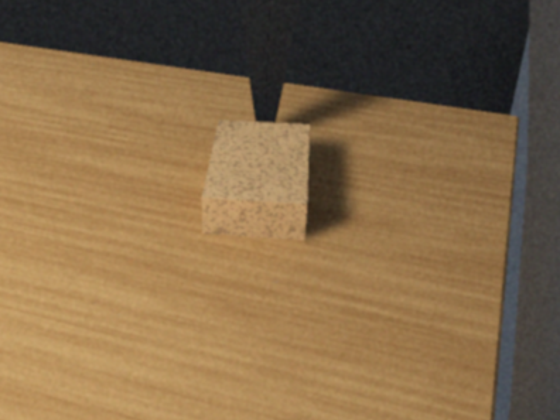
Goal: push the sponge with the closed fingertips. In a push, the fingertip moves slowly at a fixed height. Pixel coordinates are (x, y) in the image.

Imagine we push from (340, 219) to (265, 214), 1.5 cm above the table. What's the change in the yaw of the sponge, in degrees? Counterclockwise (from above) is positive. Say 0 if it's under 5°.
-23
